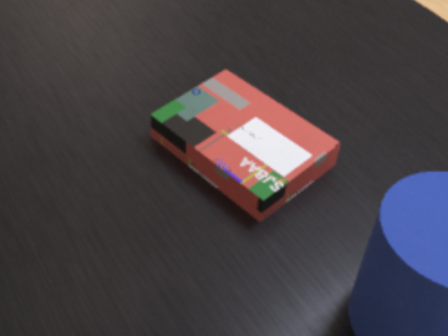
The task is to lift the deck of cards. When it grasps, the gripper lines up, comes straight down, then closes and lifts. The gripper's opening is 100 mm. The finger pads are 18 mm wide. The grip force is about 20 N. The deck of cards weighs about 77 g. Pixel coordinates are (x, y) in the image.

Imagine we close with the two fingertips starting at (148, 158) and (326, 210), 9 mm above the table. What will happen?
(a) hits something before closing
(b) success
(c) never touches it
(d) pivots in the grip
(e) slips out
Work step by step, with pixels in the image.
Way in: clear.
The fingers overlap it by 9 mm from their tips.
They meet a corner or a slope.
That's too steep for friction to hold.
Answer: e
